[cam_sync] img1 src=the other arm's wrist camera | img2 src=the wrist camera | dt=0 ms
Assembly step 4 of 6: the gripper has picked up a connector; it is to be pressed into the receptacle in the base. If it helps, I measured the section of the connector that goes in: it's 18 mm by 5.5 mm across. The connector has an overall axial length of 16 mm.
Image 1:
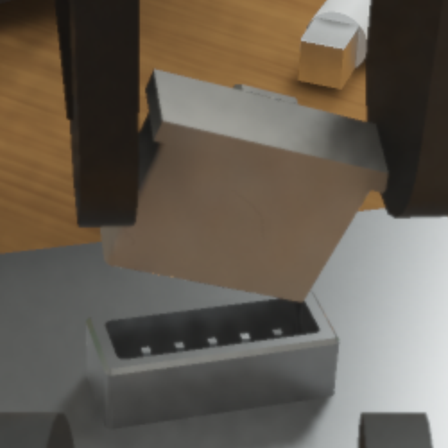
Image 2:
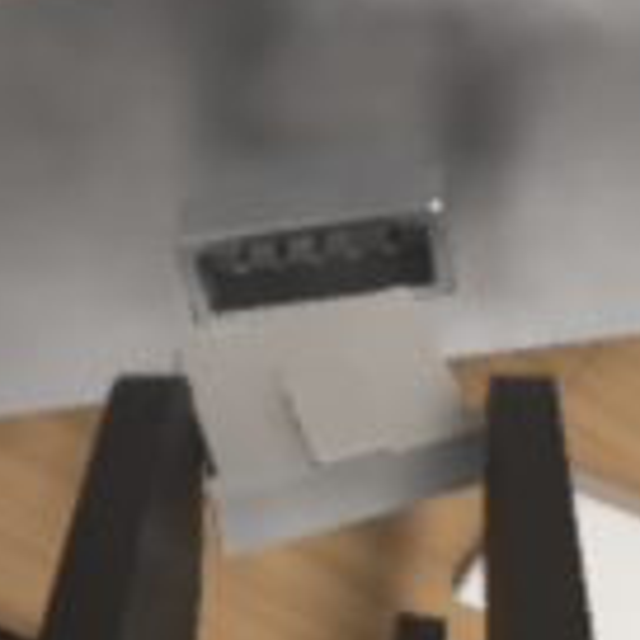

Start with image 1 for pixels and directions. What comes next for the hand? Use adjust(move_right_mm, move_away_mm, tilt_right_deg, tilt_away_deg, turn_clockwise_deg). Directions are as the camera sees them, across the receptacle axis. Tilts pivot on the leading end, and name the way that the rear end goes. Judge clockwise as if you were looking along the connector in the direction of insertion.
adjust(1.1, 1.4, -20, 7, -6)
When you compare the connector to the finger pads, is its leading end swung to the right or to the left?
left
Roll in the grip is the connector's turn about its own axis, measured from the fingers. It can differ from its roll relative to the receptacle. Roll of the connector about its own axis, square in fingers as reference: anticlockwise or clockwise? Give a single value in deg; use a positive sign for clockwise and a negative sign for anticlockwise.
-2
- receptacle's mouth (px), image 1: (212,326)
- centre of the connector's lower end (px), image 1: (202,263)
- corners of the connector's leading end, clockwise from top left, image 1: (97,219), (293,259), (304,305), (103,266)
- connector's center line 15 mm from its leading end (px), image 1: (273,128)
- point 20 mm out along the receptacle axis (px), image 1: (220,123)
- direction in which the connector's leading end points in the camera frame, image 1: [-0.40, 0.61, 0.68]
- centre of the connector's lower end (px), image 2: (293,338)
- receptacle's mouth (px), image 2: (315,269)
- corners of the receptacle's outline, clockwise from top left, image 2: (192,254), (426,221), (437,284), (209,315)
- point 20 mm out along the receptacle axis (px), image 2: (300,427)
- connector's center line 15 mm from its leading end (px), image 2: (354,485)
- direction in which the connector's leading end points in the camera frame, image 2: [-0.32, -0.70, 0.64]
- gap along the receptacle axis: 7.6 mm
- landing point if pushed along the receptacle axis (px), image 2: (299,283)
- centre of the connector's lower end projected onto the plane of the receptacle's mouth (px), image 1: (200,336)
